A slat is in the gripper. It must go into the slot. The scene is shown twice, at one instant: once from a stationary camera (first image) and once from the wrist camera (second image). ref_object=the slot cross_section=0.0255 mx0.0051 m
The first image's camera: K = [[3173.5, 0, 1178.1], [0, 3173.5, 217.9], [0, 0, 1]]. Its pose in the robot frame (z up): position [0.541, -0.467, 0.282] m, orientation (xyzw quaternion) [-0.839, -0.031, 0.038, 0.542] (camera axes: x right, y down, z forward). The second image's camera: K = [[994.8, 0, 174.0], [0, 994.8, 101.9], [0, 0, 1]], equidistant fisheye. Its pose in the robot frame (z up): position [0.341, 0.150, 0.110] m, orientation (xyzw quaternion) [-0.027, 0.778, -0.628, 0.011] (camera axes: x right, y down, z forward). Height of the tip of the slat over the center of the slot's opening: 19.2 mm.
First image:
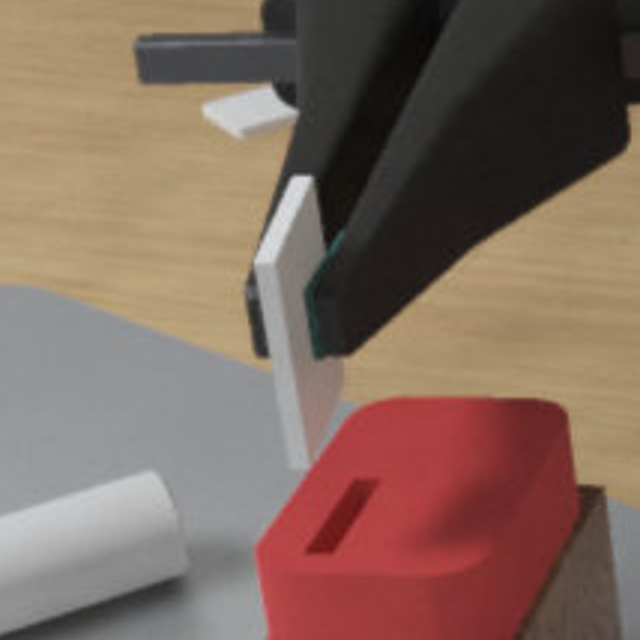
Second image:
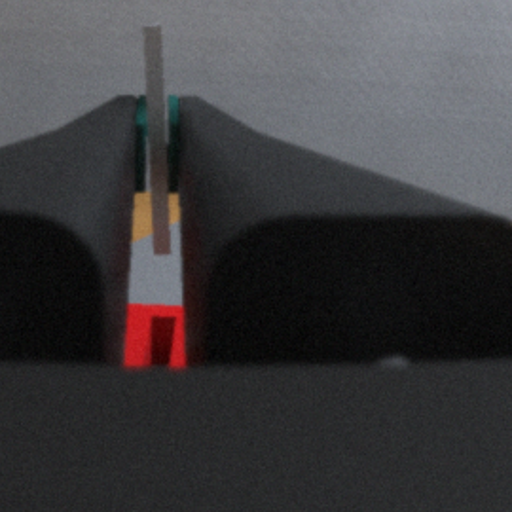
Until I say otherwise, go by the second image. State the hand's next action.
Tilt the slat's rear end 3° right and 10° toward the camera, pivoting on its leading end. Twist it 4° clockwise, as seen from its rear end. Move the slat 4.0 mm toward the camera. Then slide it straight in.
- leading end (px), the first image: (318, 424)
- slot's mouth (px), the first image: (343, 515)
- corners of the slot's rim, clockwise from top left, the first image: (354, 478), (383, 478), (332, 555), (302, 554)
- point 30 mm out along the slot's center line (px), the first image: (318, 354)
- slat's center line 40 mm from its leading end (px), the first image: (284, 222)
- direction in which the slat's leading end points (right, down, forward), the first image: [-0.02, 0.82, 0.57]
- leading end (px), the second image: (162, 243)
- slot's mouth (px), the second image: (159, 343)
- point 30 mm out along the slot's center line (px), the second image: (161, 195)
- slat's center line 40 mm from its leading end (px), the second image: (153, 31)
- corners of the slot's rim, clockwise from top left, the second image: (151, 315), (176, 316), (168, 374), (140, 373)
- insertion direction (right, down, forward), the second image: [-0.02, 0.98, 0.21]
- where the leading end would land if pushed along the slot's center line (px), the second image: (161, 334)
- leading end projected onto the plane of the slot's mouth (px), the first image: (335, 527)
